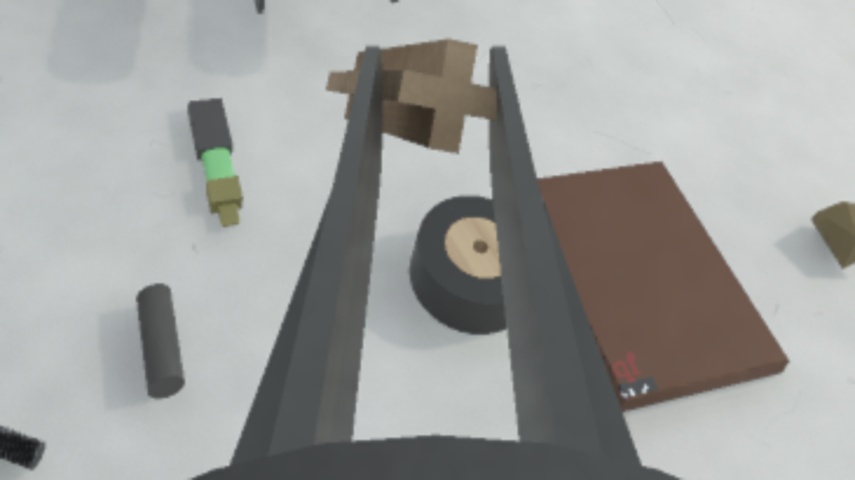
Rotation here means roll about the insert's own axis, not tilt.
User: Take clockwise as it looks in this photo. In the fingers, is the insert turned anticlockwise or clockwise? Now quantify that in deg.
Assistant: 10.9° clockwise

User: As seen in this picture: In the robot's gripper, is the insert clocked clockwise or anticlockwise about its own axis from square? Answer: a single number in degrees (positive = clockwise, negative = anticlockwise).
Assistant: 10.9

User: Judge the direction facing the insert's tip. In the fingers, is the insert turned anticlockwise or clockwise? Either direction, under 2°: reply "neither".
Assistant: Anticlockwise

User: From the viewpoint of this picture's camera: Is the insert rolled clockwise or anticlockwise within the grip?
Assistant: Clockwise
